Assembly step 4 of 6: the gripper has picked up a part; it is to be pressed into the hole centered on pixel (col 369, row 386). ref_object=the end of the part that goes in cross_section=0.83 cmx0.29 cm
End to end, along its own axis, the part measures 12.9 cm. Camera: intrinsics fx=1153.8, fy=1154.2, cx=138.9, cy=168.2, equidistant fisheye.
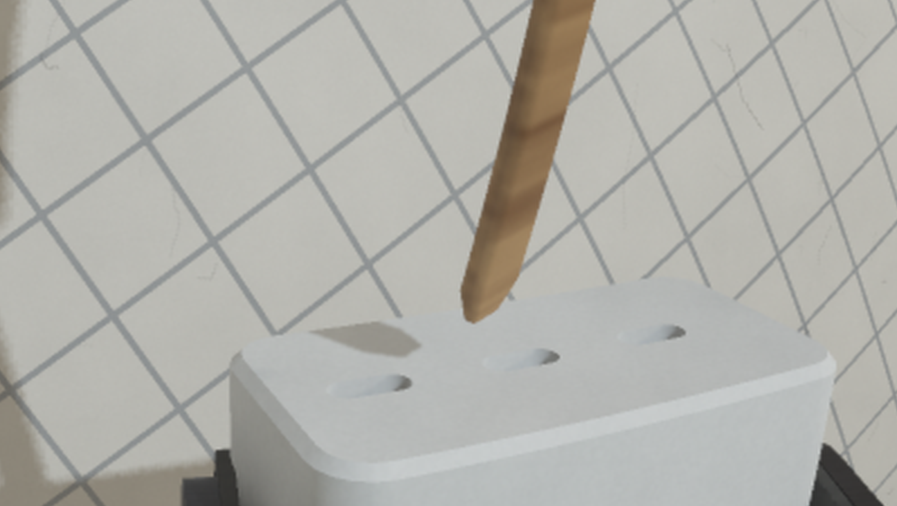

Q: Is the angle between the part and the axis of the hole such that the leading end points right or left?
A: left
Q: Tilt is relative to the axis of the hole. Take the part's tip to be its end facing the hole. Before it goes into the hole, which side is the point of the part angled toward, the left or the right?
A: It's angled toward the left.
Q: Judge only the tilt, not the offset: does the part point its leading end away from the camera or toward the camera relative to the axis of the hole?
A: away
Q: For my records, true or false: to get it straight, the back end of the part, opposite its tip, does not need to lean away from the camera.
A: False
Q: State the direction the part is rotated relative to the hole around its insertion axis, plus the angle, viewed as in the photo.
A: counterclockwise, 23°
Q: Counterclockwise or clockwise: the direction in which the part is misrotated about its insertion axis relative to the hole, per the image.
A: counterclockwise
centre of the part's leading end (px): (481, 312)
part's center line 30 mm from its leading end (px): (549, 64)
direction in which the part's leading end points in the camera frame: [-0.05, 0.83, 0.56]
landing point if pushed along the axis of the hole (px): (476, 379)
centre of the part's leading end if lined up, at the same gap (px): (372, 317)
